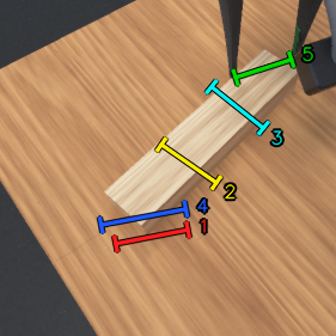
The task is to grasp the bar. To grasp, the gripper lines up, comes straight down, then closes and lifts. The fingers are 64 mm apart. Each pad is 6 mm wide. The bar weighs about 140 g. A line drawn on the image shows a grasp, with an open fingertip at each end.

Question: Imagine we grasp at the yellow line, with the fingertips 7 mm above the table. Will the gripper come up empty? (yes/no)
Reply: no
